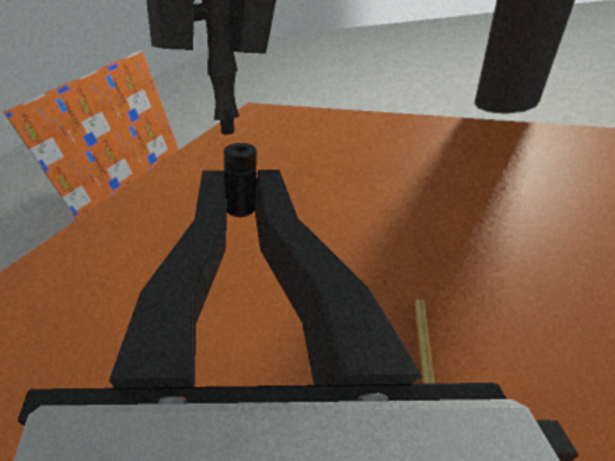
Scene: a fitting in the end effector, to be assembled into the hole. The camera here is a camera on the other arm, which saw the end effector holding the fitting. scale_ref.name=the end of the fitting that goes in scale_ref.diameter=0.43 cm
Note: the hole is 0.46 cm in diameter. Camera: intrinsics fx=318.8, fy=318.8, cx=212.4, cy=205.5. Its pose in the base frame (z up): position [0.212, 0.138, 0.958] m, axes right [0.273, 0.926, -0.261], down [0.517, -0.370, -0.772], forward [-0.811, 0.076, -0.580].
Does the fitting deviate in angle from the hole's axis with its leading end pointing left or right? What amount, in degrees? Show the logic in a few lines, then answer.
Leading end at (227, 132)
30 mm back along its center line: (218, 23)
If it were straight, that would be at (225, 22)
The difference has a component of 7.8 px left
At about 3.83 px/mm, that's 7.8 / 3.83 = 2.0 mm
Its tail end leans asin(2.0 / 30) = 4° that way, so its leading end points right
Answer: 4° right
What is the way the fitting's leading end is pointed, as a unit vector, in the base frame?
[0.00, -0.16, -0.99]
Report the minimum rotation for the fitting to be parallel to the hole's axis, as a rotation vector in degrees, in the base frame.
[-4, 1, 0]
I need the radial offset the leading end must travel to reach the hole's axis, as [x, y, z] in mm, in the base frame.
[0.4, 3.9, -0.9]
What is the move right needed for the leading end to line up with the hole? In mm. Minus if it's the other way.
+3.9
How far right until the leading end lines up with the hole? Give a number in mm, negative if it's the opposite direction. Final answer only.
+3.9
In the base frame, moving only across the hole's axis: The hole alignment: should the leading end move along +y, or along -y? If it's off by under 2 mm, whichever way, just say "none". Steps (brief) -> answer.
Move right ≈ 3.9 mm, along [0.32, 0.92, -0.22]
Move farther from the camera ≈ 0.9 mm, along [-0.95, 0.32, -0.06]
y: 3.9 × 0.92 + 0.9 × 0.32 = 3.9 mm
Answer: +y
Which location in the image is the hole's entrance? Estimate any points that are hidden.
(240, 148)
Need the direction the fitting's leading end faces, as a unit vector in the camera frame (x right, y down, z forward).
[0.11, 0.82, 0.56]
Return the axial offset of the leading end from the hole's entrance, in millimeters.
6.1
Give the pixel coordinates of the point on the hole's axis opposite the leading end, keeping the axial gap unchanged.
(240, 131)
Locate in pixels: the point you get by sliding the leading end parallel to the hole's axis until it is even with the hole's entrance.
(228, 150)
